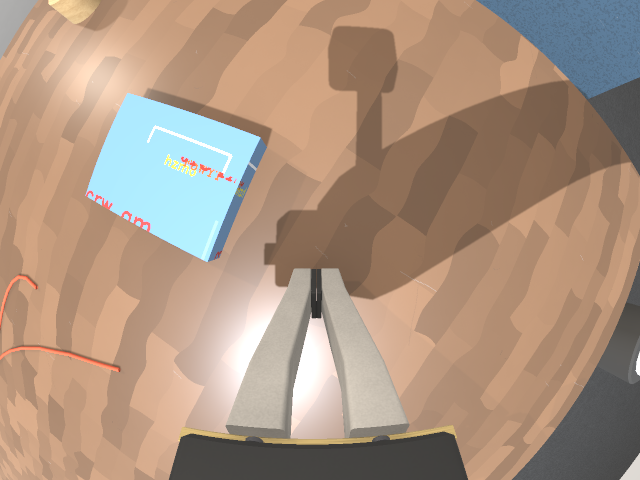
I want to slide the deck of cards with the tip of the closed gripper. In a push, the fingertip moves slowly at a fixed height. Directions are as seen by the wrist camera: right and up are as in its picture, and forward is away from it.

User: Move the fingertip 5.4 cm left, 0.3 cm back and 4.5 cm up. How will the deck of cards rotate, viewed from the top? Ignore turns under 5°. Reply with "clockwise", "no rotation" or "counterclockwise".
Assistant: no rotation

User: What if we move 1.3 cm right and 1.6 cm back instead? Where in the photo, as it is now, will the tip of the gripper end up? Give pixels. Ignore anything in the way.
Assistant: (343, 286)
